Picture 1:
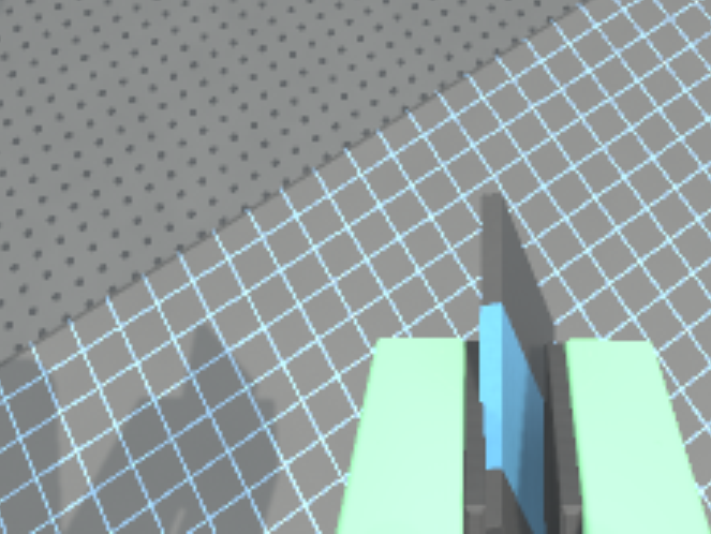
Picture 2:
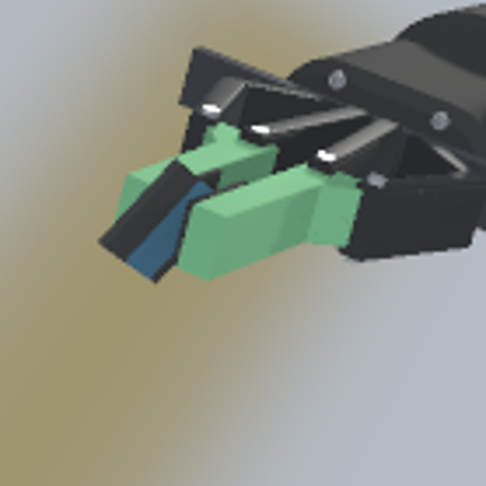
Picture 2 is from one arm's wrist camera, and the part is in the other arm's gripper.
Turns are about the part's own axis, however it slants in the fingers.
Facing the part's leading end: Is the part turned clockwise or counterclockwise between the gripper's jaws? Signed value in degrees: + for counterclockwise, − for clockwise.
-16

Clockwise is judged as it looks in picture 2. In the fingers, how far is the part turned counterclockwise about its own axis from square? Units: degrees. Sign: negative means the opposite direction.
-16

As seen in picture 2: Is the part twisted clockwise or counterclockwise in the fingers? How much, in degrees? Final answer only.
clockwise, 16°

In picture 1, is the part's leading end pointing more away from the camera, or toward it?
away

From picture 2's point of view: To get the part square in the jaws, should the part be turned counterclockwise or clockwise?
counterclockwise

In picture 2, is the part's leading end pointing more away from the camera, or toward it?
toward
